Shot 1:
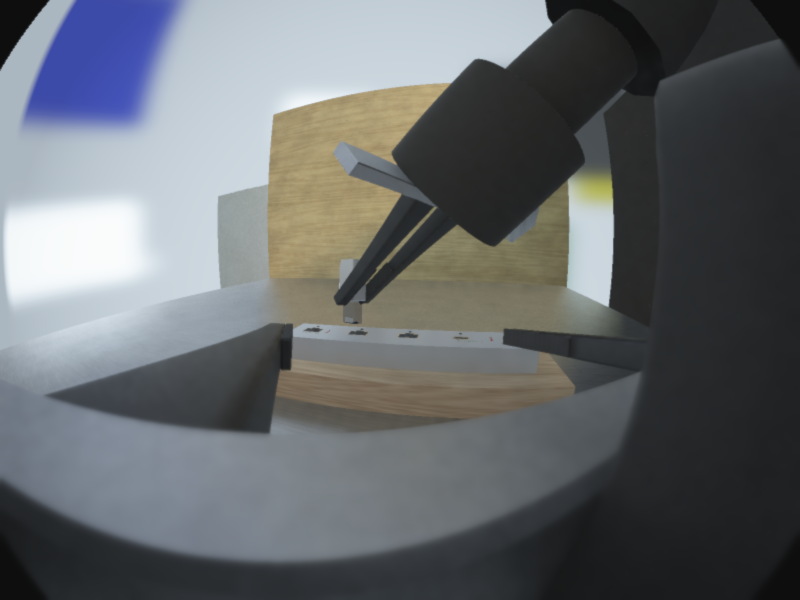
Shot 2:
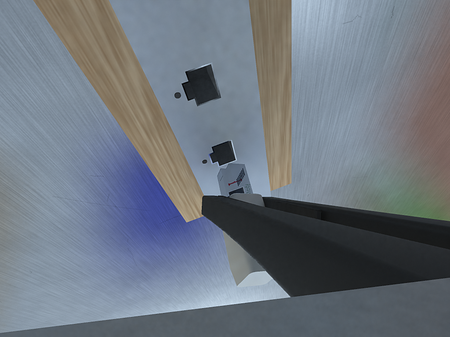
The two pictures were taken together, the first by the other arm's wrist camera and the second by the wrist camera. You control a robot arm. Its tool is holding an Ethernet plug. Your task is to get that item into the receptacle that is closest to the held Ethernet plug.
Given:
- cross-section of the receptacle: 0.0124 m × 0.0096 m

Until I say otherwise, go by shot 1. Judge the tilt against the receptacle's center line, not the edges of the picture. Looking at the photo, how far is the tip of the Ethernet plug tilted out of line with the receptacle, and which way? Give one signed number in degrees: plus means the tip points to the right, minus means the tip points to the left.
-2°
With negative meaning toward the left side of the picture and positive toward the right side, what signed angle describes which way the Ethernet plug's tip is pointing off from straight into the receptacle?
-2°
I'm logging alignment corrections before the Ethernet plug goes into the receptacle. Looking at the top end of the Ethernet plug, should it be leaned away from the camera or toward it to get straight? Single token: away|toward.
toward
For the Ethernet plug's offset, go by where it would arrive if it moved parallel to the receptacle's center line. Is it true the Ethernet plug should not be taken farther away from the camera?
Yes
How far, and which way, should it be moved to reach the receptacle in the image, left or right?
3.6 mm right
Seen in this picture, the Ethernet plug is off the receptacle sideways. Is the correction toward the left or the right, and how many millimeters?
Toward the right, 3.6 mm
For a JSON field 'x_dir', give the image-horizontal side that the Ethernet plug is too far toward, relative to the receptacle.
left
